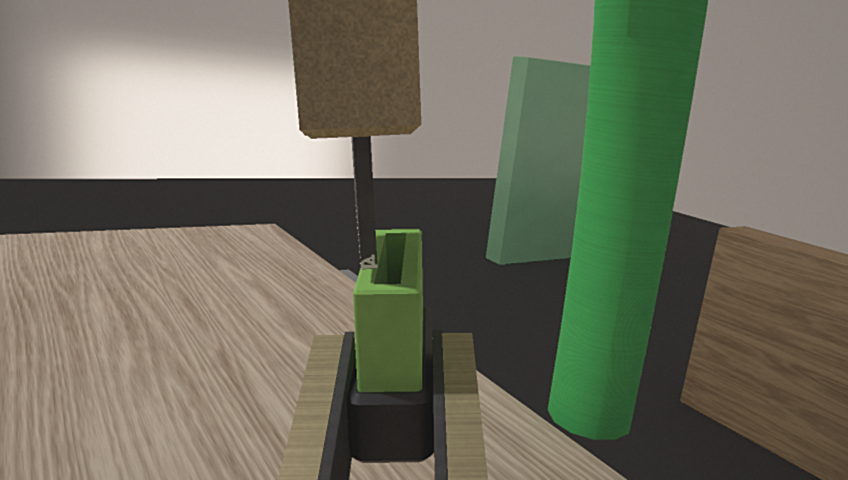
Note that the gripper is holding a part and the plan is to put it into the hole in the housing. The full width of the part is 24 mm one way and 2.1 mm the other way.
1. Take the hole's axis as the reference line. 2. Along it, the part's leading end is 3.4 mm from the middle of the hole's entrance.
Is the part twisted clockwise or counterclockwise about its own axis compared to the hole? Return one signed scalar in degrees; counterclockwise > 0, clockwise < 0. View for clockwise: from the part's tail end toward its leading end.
7

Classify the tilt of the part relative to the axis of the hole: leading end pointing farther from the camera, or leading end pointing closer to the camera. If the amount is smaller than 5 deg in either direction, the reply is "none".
farther

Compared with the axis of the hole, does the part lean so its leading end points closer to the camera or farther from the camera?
farther
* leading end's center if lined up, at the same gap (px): (391, 232)
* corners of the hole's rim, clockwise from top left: (385, 232), (406, 232), (400, 284), (373, 284)

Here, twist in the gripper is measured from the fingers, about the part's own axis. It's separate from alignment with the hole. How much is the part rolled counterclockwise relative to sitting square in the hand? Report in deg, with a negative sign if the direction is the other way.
0
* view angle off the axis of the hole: 73 deg

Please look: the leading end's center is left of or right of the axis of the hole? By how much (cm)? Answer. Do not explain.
left, 0.38 cm

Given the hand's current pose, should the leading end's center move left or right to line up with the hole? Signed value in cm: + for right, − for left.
0.38
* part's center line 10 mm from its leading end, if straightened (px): (362, 164)
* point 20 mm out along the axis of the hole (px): (387, 116)
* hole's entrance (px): (392, 255)
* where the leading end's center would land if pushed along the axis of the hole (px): (366, 255)
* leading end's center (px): (365, 233)
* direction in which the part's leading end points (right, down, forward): [0.02, 0.91, 0.41]
